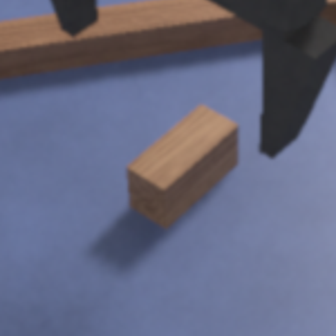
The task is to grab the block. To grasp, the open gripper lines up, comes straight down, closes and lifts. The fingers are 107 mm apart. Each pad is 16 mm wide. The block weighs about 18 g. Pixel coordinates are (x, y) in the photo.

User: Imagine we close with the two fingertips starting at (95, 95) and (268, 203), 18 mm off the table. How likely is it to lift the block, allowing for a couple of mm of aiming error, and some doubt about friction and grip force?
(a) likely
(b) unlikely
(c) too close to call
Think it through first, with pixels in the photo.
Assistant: Way in: clear.
The fingers overlap it by 8 mm from their tips.
Width at the pads: 21 mm
Once gripped, the pads press on it head-on.
Weight: about 18 g
Center of mass: (184, 165), 4 mm horizontally from the middle of where it's gripped
The pads can hold that.
Answer: a
